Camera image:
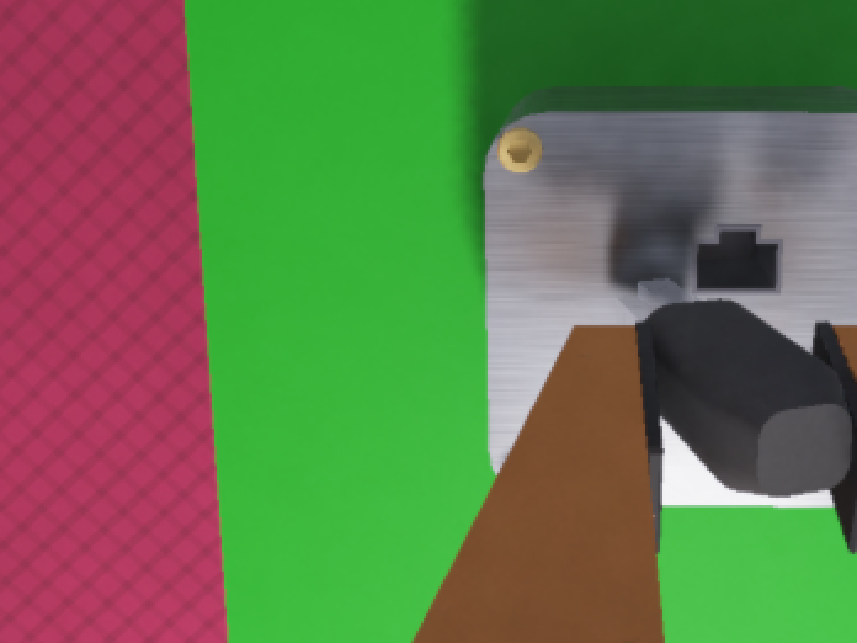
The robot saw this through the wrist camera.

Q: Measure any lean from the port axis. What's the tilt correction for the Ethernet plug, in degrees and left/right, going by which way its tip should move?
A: 17° right

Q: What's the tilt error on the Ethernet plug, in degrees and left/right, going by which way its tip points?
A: 17° left

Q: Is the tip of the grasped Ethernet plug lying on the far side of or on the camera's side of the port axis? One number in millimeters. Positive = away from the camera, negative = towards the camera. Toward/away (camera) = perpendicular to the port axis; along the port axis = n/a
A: 1.5

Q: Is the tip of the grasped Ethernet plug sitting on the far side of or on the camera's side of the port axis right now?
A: far side

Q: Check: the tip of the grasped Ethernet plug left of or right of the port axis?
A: left

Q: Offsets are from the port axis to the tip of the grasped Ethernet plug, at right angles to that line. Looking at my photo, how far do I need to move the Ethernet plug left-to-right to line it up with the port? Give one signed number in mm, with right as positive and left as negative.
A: +14.5 mm

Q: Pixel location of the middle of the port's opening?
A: (737,266)

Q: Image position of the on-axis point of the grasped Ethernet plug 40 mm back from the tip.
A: (786,433)

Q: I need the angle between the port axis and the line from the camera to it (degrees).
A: 20°

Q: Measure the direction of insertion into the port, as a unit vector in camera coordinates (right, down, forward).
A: [0.00, -0.16, 0.99]

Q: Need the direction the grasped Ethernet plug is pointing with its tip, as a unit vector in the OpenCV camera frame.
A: [-0.29, -0.14, 0.95]

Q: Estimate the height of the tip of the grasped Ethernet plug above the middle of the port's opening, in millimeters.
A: 4.4 mm

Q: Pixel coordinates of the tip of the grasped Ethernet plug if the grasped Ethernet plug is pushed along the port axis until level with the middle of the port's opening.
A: (650,305)

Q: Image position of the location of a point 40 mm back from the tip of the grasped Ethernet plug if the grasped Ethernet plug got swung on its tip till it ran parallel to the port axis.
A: (678,448)
